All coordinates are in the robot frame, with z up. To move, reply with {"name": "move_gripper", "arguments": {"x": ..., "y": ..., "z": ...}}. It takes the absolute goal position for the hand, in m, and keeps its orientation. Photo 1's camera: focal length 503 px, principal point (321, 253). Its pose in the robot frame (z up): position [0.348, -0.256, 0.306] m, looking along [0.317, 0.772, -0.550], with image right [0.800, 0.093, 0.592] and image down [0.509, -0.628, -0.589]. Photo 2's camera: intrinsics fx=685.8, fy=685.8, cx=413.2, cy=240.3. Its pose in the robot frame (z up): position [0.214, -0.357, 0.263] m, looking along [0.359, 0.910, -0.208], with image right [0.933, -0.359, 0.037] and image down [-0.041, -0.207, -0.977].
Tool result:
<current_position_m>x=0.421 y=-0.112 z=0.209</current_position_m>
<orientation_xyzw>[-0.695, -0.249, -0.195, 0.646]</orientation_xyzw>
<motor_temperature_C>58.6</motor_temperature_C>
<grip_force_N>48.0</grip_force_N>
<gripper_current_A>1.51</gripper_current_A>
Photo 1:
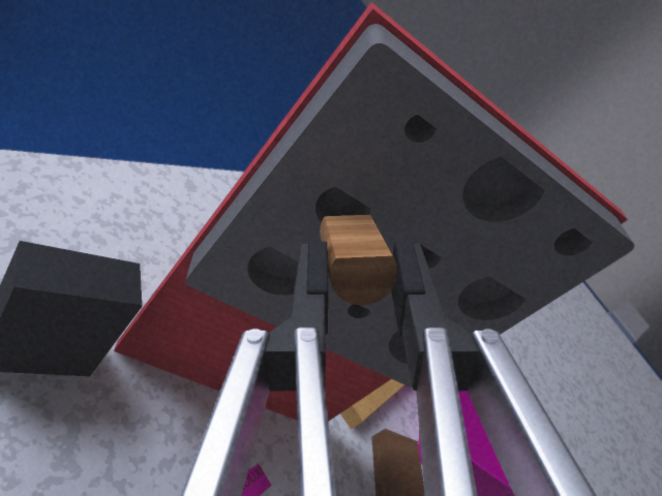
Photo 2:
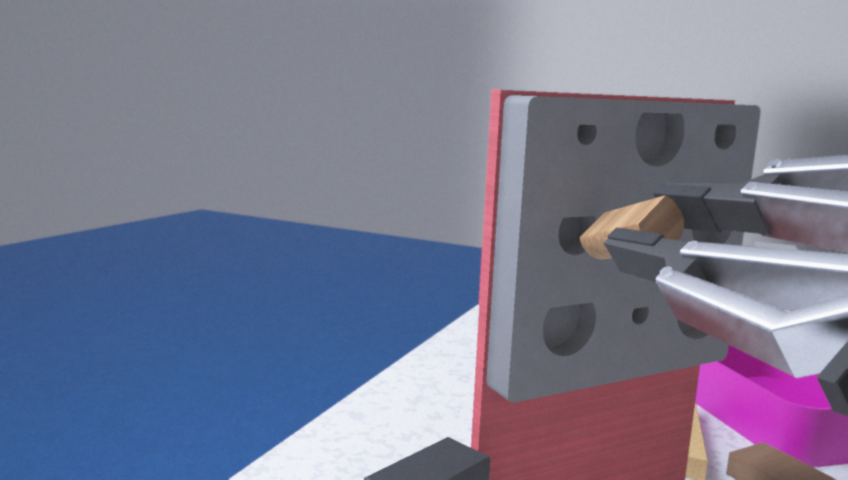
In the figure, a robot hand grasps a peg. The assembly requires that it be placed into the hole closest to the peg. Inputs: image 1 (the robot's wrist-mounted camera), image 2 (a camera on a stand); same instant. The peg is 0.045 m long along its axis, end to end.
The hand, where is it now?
x=0.421 y=-0.112 z=0.209
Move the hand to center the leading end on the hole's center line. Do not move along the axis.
{"name": "move_gripper", "arguments": {"x": 0.420, "y": -0.112, "z": 0.208}}
